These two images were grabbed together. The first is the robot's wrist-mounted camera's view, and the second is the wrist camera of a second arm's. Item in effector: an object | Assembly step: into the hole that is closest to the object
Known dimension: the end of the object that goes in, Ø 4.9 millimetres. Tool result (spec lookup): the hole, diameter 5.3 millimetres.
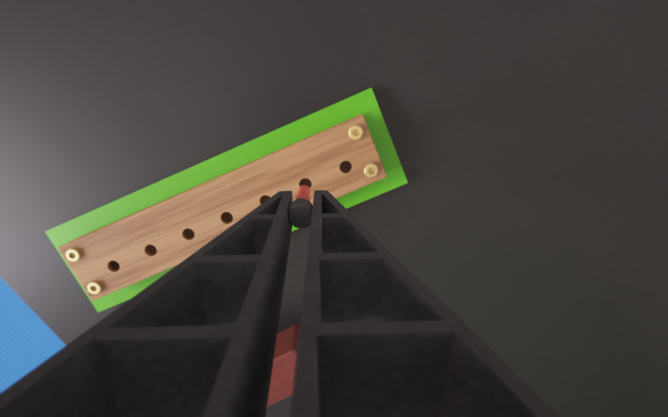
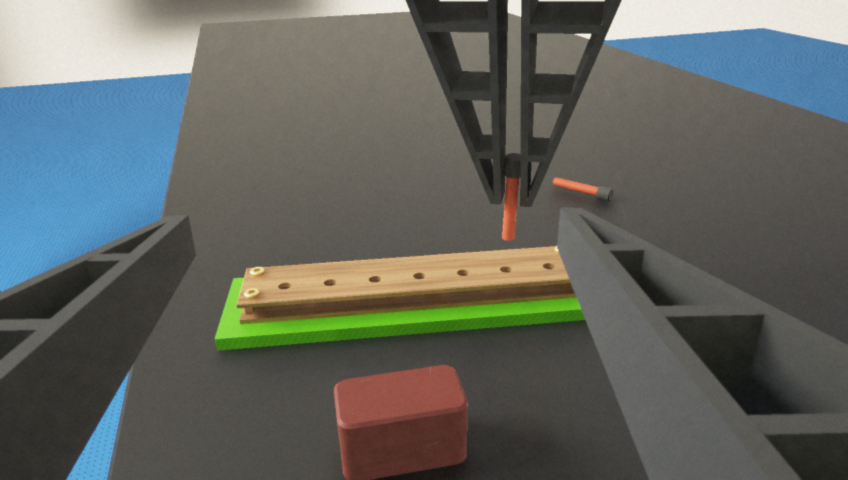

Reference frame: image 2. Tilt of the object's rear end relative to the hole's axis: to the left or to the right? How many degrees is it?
1° right
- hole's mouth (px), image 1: (305, 184)
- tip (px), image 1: (304, 191)
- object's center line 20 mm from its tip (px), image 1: (302, 203)
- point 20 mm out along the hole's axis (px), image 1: (302, 194)
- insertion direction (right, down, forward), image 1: [-0.03, -0.25, 0.97]
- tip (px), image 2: (508, 237)
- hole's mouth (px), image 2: (506, 269)
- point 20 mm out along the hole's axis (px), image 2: (508, 227)
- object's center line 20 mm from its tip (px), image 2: (511, 193)
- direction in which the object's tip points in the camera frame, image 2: [0.00, 0.88, 0.48]
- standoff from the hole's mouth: 15.2 mm
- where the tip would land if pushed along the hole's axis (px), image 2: (506, 269)
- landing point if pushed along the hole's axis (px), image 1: (305, 184)
